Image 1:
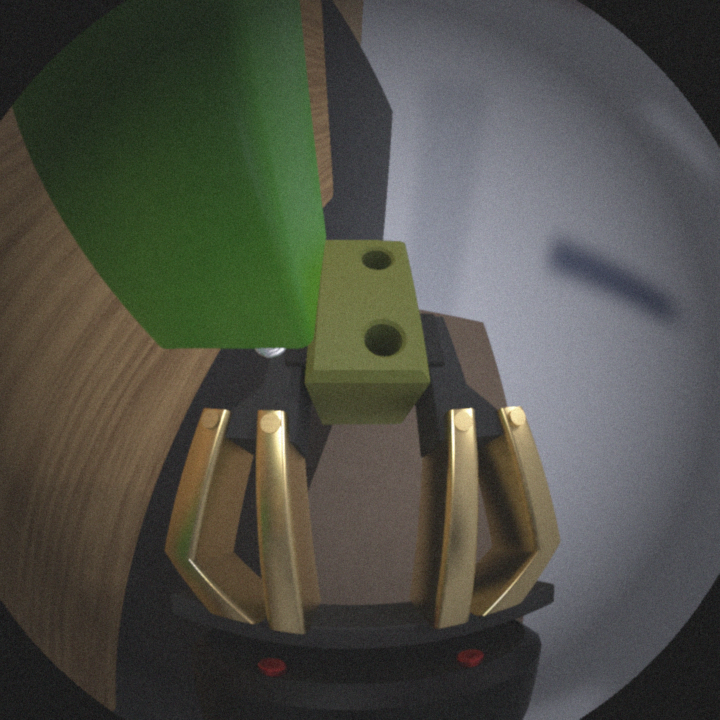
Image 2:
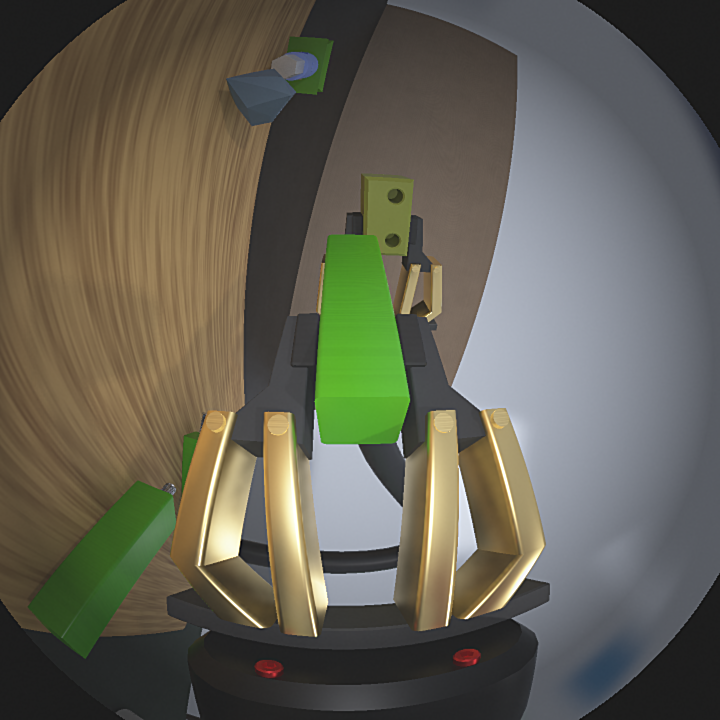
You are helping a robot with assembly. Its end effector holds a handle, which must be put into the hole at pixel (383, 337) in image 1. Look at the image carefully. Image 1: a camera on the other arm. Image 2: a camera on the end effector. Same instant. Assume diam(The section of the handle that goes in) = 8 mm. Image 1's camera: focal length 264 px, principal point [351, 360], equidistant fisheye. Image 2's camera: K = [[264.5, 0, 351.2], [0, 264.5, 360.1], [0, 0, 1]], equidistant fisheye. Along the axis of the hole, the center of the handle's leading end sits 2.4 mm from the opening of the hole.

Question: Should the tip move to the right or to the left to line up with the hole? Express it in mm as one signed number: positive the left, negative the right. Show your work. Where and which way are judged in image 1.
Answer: Tip at [272, 343], hole at [383, 337]
Gap along the axis ≈ 2.4 mm
Pushed straight in, it lands at [275, 348]
Its miss has a component of 110.5 px to the left
Scale that way ≈ 4.47 px/mm
Offset = 110.5 / 4.47 = 24.7 mm
Answer: -24.7
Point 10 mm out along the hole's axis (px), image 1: [388, 310]
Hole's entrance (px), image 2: [392, 241]
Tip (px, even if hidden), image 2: [351, 245]
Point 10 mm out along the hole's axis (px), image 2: [395, 246]
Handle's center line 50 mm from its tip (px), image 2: [353, 282]
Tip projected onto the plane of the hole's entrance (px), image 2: [351, 244]
